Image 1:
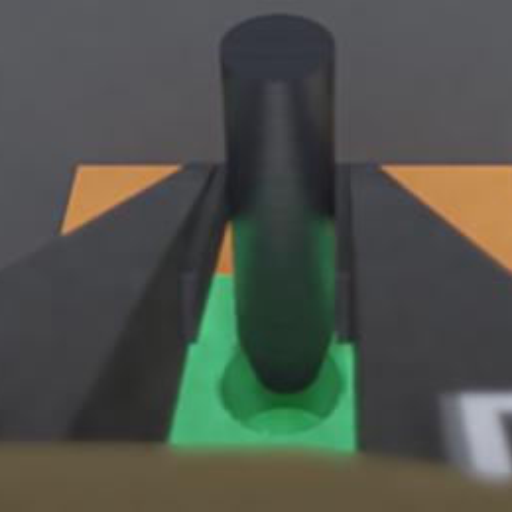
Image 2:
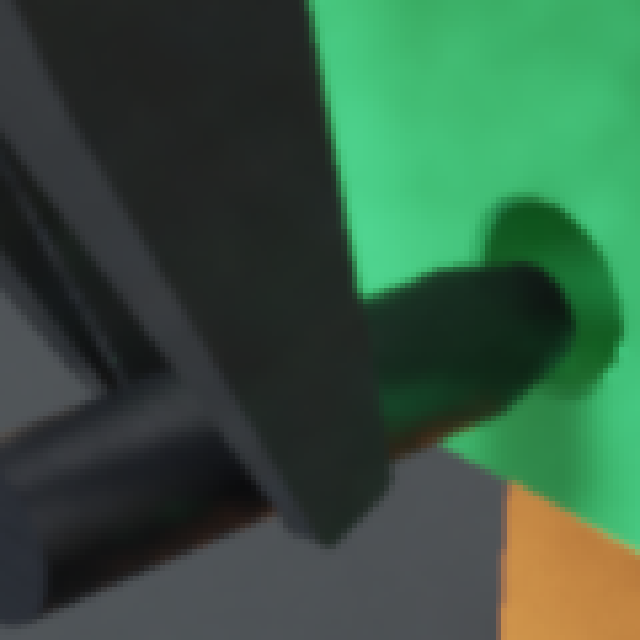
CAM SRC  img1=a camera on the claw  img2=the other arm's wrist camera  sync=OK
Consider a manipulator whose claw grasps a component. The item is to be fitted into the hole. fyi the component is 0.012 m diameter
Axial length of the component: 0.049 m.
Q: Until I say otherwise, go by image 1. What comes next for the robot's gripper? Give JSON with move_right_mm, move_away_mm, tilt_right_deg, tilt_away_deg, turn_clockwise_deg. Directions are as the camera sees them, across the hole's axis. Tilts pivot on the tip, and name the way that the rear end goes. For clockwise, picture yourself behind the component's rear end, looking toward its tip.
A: {"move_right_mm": -0.7, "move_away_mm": -1.6, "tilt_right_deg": 0, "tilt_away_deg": 0, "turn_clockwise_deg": 0}
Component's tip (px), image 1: [286, 367]
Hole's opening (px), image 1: [281, 378]
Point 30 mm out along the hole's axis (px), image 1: [275, 194]
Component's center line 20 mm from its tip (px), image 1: [283, 249]
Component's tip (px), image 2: [536, 314]
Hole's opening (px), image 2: [544, 297]
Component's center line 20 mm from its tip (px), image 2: [332, 397]
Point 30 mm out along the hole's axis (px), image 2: [228, 426]
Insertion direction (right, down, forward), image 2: [0.60, -0.28, 0.75]
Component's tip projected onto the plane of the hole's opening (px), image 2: [537, 313]
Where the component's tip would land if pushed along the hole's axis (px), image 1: [286, 368]
